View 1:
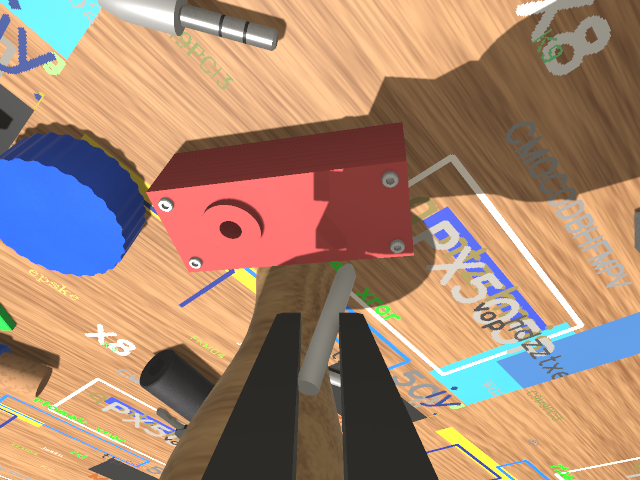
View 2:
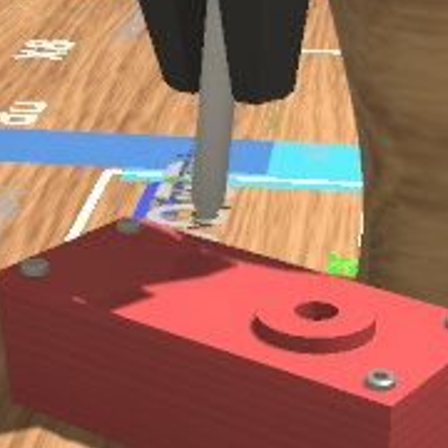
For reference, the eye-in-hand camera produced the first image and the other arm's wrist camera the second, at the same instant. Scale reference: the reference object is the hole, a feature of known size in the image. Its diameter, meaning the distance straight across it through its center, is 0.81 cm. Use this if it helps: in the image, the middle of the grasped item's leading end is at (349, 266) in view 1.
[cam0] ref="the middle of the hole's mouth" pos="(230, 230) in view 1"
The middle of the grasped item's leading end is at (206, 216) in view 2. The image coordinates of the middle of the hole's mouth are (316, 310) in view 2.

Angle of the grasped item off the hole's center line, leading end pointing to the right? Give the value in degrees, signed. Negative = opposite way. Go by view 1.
10
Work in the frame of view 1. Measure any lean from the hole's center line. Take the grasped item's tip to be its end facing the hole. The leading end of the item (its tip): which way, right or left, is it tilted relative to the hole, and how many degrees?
Right, 10°
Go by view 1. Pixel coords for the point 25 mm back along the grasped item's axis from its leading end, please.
(330, 318)
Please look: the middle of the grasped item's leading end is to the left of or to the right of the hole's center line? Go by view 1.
Right
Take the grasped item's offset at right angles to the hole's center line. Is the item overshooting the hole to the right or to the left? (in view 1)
right
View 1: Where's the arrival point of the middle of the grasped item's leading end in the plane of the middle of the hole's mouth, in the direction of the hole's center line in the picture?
(349, 261)
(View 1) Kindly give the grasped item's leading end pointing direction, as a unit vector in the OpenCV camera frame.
[0.28, -0.62, 0.73]
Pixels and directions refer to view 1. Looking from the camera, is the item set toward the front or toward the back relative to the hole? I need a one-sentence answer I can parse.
It is set toward the back.
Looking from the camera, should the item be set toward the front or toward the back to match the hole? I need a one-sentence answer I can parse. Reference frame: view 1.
It should be set toward the front.
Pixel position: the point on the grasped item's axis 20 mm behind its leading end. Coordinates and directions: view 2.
(215, 121)
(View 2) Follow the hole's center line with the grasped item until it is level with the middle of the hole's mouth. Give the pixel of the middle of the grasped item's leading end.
(206, 228)
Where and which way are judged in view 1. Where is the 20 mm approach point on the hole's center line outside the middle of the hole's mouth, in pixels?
(214, 269)
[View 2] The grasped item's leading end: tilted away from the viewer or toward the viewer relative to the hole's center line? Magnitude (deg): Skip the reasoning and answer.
8° away
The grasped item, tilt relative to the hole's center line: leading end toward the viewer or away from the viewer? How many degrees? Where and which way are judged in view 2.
8° away
